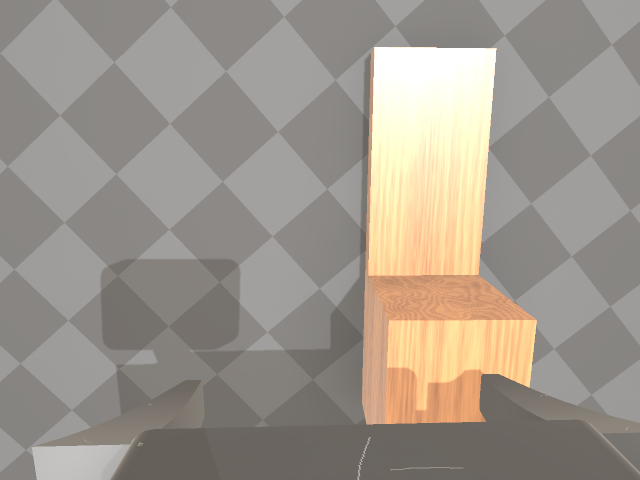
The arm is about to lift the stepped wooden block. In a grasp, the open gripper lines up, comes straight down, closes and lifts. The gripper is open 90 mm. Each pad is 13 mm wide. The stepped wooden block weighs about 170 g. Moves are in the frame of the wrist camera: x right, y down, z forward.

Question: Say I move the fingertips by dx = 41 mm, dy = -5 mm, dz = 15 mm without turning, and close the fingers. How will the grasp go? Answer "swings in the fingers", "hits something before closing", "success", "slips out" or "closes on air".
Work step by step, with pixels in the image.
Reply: Open fingertips: (329, 368) and (579, 363)
Their height above the table: 59 mm
Way in: clear.
The fingers overlap it by 6 mm from their tips.
Width at the pads: 49 mm
Once gripped, the pads press on it head-on.
Weight: about 170 g
Center of mass: (430, 328), 2 mm horizontally from the middle of where it's gripped
The pads can hold that.
Answer: success
